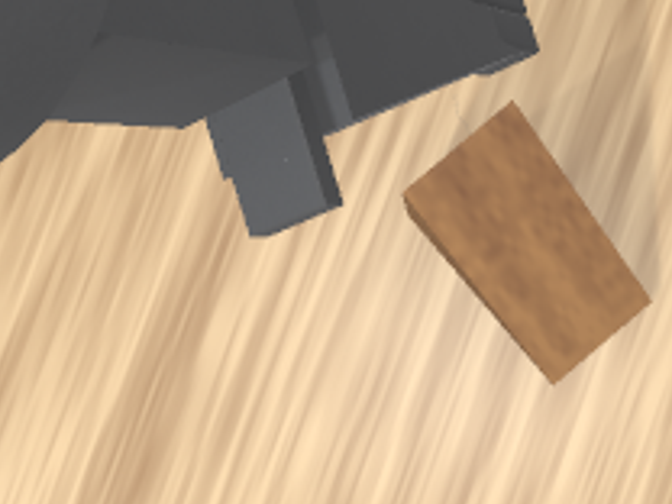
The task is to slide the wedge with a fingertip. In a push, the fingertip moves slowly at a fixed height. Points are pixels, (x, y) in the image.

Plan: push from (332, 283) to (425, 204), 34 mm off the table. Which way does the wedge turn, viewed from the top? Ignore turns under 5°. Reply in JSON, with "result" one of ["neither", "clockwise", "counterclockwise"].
{"result": "clockwise"}
